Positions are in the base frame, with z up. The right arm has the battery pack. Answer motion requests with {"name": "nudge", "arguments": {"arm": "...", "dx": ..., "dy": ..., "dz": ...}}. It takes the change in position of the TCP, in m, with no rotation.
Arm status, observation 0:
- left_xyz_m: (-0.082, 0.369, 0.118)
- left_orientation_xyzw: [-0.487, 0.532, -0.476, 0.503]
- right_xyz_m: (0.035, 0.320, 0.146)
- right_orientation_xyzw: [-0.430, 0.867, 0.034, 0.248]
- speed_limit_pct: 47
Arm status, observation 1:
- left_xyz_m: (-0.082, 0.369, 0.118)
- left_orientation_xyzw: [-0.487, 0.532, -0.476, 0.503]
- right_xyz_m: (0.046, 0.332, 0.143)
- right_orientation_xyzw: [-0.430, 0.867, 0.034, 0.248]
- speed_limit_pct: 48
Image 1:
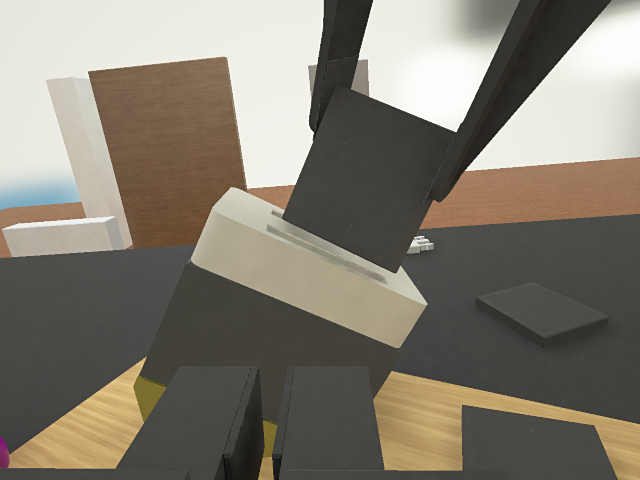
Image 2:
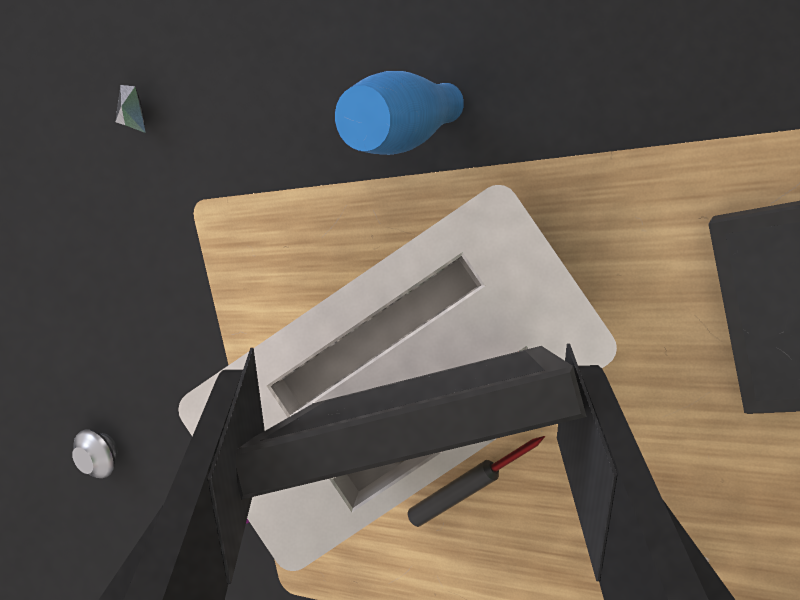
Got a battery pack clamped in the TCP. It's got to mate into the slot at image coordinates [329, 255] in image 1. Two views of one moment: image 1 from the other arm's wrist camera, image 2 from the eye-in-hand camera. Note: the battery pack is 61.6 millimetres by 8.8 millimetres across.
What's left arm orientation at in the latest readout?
[-0.487, 0.532, -0.476, 0.503]
